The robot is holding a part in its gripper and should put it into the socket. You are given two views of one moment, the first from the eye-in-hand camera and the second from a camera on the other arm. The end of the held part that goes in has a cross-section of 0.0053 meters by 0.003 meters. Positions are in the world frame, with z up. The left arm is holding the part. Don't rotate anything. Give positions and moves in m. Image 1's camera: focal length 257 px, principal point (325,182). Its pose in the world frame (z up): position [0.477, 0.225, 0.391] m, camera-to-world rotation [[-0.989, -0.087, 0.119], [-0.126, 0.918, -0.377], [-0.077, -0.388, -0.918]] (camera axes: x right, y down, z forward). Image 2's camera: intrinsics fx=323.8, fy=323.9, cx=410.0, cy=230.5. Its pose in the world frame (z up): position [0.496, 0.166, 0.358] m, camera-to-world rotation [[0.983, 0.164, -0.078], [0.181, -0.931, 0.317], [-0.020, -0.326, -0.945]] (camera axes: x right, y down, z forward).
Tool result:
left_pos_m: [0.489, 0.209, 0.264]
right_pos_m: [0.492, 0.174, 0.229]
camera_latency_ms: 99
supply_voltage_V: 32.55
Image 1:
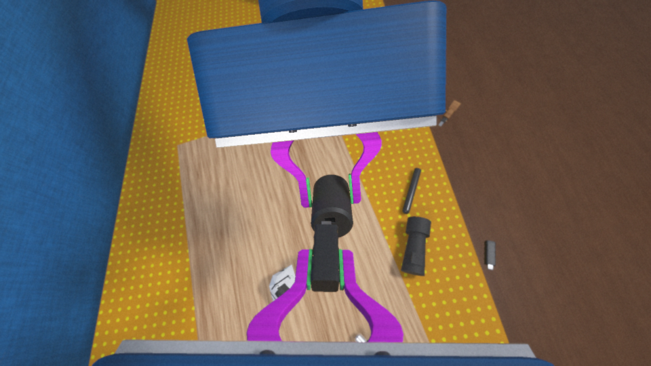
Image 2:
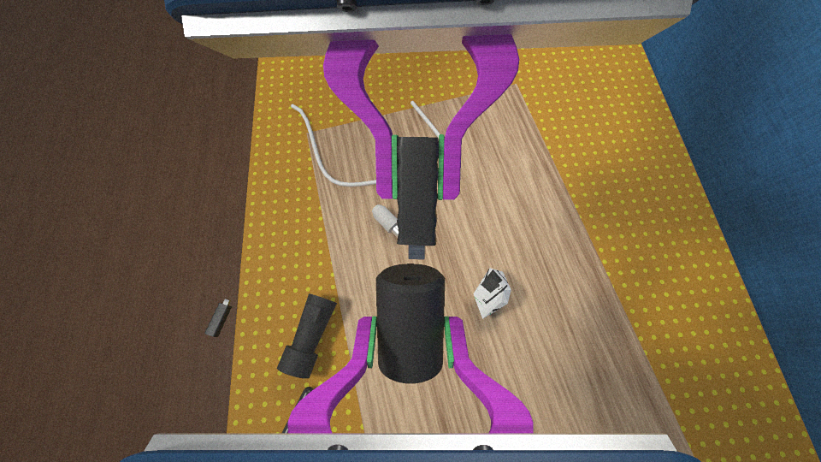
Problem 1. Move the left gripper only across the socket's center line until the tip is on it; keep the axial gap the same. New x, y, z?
[0.487, 0.213, 0.258]
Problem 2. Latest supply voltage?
32.55 V
